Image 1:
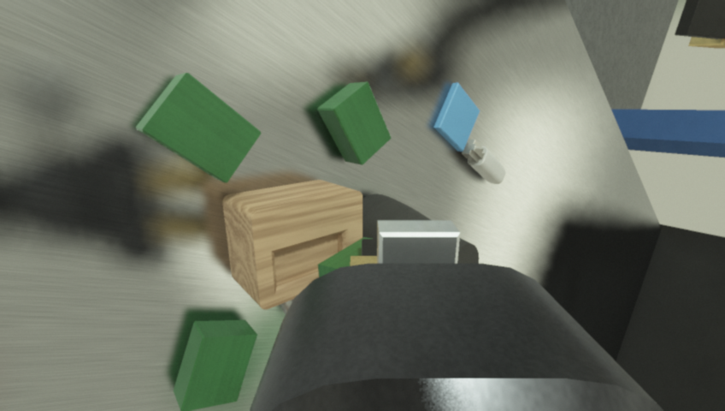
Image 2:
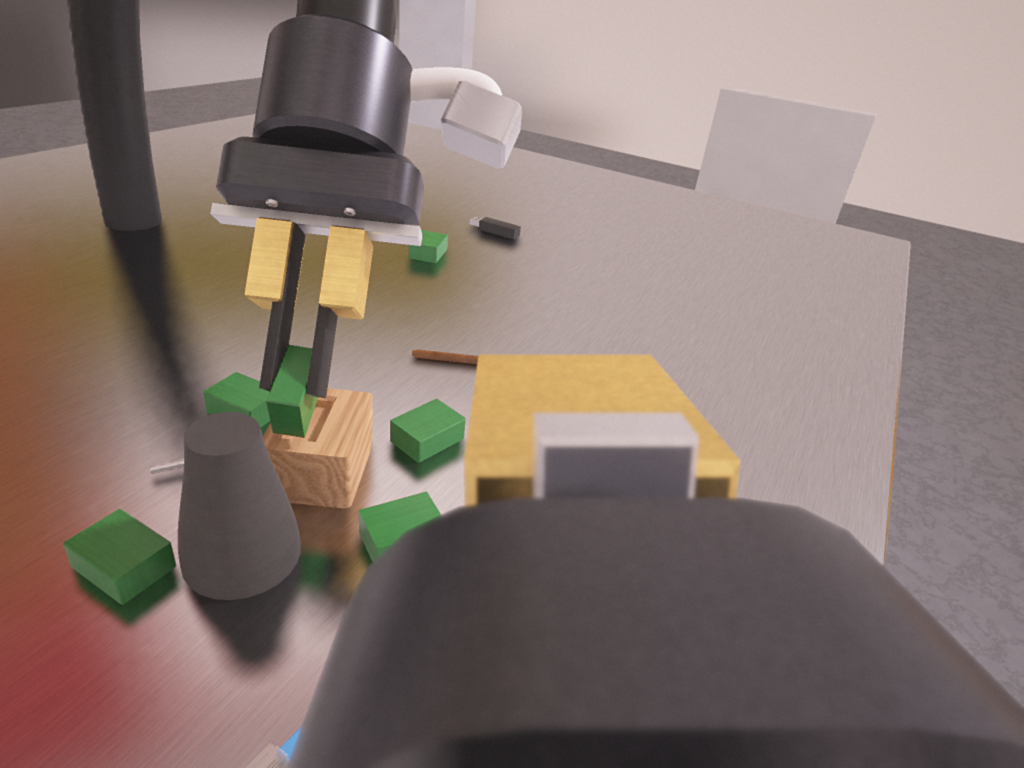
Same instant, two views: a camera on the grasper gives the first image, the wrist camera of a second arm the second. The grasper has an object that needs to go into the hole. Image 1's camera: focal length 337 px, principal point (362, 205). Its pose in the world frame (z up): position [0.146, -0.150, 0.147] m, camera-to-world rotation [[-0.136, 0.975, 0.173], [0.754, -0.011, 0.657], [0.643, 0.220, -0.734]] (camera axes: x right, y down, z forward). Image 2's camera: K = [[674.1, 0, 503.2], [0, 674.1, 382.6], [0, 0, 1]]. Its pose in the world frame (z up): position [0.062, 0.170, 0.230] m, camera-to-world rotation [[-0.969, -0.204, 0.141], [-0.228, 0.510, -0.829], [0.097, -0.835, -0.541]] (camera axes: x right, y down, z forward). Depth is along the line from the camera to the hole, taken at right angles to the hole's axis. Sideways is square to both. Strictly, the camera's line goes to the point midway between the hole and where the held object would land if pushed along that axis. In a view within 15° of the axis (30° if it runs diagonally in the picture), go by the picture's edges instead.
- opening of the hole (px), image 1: (313, 259)
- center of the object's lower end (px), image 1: (342, 265)
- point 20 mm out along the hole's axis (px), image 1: (341, 277)
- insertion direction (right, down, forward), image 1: [-0.64, -0.22, 0.73]
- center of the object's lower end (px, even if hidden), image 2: (299, 407)
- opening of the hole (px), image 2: (307, 416)
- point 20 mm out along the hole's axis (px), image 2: (304, 381)
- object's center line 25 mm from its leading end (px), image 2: (293, 373)
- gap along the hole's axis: 10 mm
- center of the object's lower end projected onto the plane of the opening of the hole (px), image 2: (300, 425)
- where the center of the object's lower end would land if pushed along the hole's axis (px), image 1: (328, 256)

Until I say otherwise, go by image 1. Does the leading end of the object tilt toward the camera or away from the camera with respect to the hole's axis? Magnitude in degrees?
toward, 11°

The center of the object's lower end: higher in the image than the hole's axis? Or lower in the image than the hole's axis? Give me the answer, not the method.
higher

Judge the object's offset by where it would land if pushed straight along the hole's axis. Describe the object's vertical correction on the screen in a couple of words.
Move it down

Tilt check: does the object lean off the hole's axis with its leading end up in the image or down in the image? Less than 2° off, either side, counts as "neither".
down

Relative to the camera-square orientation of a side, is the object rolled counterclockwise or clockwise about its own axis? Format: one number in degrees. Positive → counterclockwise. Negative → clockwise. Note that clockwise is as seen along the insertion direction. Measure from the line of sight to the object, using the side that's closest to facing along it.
29

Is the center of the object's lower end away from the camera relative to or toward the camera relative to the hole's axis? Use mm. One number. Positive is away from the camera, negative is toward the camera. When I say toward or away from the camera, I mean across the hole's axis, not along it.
6

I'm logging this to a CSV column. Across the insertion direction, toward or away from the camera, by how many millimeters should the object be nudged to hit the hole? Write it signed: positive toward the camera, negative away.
6

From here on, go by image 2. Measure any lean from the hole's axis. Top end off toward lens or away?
toward

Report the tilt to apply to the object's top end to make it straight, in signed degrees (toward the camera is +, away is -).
-18°
